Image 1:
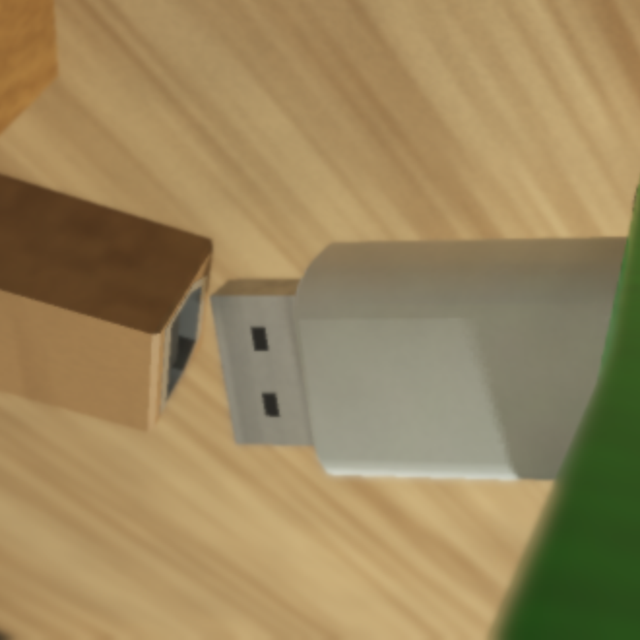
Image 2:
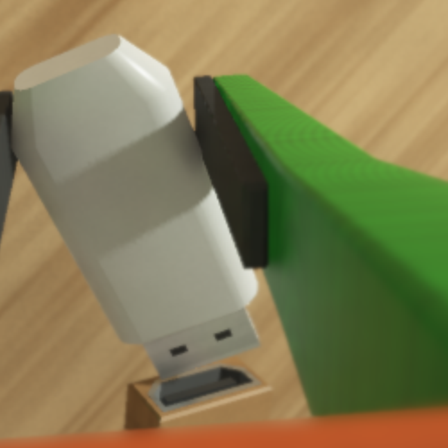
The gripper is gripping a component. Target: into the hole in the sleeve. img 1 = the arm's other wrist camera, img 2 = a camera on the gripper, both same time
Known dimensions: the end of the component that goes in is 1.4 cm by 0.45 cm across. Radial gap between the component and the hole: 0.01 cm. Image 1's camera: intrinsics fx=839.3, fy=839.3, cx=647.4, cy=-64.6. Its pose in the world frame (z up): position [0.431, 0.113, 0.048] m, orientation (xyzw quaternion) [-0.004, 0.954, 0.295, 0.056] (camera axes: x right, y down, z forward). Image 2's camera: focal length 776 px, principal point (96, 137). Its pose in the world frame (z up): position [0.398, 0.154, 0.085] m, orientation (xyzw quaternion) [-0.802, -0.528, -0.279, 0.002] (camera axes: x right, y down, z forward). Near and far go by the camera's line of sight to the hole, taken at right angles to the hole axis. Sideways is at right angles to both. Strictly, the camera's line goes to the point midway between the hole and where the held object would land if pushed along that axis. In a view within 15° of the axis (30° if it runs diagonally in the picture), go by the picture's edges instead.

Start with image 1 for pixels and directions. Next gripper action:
Tilt the component's tail end 12° down in the image and 26° farther from the camera, pivoting on its tip. Roll it 26° counterclockwise, as seen from its tail end. Shift the component 1 mm closer to the camera. Then push it straight in.
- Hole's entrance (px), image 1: (183, 339)
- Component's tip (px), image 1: (236, 354)
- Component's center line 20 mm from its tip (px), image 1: (449, 355)
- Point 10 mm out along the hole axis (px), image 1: (295, 372)
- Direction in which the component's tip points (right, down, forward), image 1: [-0.99, 0.07, 0.15]
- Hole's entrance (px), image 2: (201, 384)
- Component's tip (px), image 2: (208, 352)
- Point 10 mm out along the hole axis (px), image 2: (208, 319)
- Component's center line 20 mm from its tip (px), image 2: (155, 243)
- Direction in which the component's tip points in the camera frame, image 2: [0.39, 0.80, 0.46]
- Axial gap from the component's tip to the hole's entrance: 4 mm
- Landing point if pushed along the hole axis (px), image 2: (205, 380)
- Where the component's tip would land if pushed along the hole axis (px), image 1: (185, 340)

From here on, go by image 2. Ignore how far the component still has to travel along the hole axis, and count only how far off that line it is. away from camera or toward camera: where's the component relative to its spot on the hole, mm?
away from camera, 1 mm

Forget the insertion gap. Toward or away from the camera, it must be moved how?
Toward the camera

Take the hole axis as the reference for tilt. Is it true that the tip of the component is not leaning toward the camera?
Yes

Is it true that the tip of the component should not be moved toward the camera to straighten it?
No
